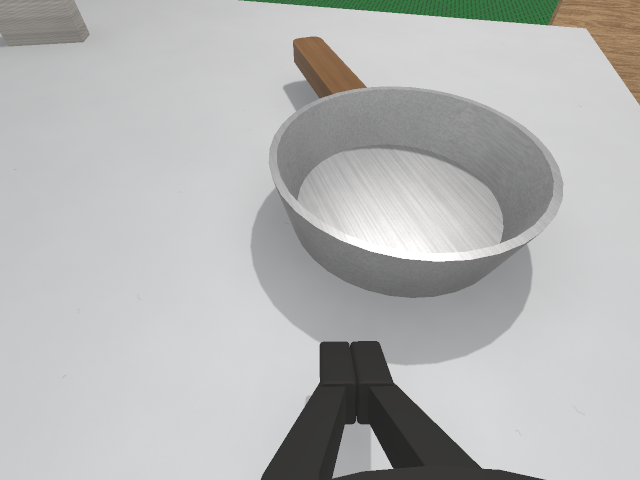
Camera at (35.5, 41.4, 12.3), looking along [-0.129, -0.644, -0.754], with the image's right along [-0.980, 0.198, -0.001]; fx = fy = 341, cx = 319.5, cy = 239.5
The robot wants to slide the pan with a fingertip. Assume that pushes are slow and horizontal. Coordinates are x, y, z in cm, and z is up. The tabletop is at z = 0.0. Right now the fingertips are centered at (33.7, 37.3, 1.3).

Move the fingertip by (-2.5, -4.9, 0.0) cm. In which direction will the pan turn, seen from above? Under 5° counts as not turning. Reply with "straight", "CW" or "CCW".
straight

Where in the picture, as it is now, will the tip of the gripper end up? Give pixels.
(378, 238)

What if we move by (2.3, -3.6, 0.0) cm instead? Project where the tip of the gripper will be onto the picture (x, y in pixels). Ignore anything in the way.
(268, 280)

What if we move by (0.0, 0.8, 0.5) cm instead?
(358, 377)
